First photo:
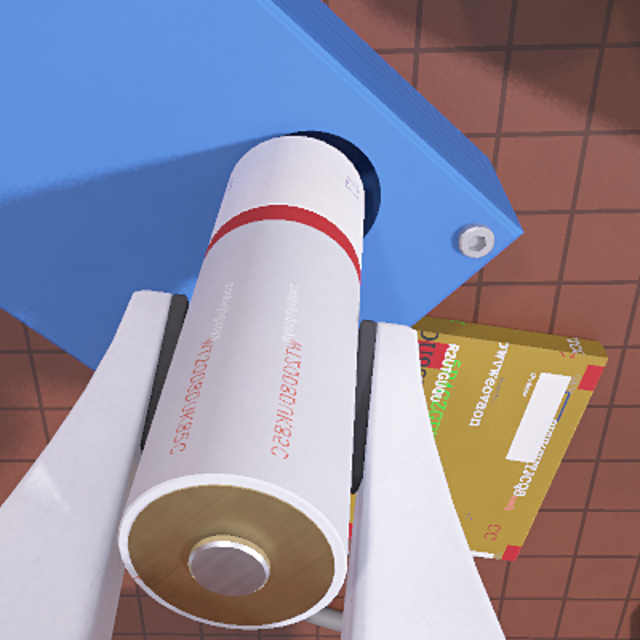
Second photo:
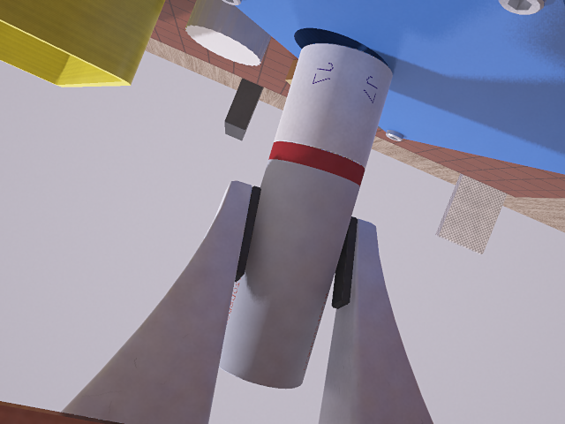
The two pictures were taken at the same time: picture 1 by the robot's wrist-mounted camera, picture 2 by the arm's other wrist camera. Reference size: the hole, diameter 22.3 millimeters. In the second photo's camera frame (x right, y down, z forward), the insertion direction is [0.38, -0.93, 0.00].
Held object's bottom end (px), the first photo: (295, 199)
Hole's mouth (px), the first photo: (308, 199)
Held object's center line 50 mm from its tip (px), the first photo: (256, 414)
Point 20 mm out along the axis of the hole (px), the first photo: (311, 263)
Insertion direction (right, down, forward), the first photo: [0.04, -0.55, 0.83]
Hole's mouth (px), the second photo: (340, 54)
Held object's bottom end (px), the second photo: (346, 63)
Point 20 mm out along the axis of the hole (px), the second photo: (306, 138)
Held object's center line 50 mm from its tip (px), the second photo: (282, 280)
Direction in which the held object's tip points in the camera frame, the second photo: [0.29, -0.96, 0.03]
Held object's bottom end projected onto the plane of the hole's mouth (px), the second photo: (348, 59)
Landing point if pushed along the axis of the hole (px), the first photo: (295, 195)
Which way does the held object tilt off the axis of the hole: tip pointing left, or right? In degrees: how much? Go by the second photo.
Left, 6°
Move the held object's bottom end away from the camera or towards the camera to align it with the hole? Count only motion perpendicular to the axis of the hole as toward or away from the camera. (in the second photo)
Towards
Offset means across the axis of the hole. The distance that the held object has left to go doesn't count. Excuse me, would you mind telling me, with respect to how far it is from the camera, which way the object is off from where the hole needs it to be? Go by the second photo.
Too far from the camera
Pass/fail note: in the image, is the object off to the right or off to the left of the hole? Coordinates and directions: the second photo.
Off to the right
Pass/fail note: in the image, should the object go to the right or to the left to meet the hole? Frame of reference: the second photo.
To the left
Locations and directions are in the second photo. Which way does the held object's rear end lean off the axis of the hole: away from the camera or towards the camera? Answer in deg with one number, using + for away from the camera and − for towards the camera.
-1
